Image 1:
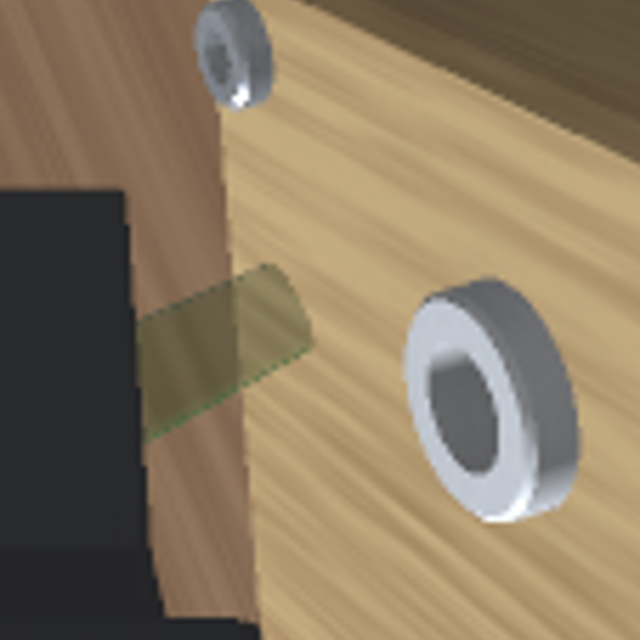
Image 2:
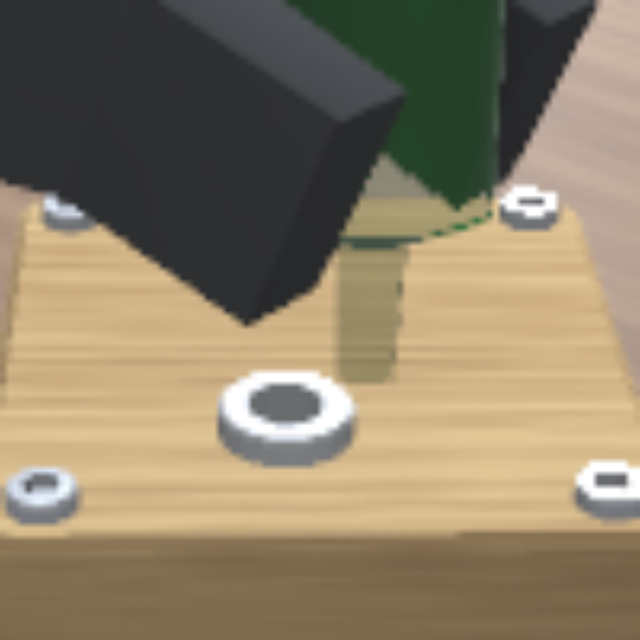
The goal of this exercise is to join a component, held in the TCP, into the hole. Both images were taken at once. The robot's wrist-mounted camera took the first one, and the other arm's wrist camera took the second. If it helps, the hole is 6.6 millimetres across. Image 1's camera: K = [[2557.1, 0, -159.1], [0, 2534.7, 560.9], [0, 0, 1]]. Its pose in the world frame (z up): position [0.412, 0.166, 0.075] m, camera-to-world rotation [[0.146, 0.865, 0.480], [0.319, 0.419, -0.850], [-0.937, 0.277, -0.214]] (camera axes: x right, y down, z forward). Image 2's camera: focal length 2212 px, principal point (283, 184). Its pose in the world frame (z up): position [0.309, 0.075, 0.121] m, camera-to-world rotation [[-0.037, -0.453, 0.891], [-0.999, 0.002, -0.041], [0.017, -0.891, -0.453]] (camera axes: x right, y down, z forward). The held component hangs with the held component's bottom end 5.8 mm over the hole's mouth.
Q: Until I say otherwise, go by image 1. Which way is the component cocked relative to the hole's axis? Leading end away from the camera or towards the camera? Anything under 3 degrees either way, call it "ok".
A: Towards

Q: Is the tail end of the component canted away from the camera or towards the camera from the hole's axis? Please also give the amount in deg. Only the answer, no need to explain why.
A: 7 degrees away

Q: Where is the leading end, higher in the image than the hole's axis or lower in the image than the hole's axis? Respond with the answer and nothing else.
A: Higher

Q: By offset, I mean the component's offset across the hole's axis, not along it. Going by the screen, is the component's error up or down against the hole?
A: The error is up on the screen.

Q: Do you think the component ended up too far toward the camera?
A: No

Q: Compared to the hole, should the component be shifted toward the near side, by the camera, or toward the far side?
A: Toward the near side, 3 mm.

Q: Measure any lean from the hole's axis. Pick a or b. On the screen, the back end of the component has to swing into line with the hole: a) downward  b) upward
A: b
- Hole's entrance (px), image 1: (462, 409)
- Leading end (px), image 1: (288, 307)
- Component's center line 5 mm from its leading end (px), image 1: (198, 352)
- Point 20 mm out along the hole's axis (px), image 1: (82, 522)
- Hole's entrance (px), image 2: (286, 403)
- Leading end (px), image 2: (365, 375)
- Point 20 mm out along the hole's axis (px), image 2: (290, 195)
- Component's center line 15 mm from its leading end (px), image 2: (372, 199)
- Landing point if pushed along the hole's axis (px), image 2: (362, 434)
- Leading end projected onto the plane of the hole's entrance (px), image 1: (393, 277)

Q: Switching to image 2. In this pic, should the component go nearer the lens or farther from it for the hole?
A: Farther
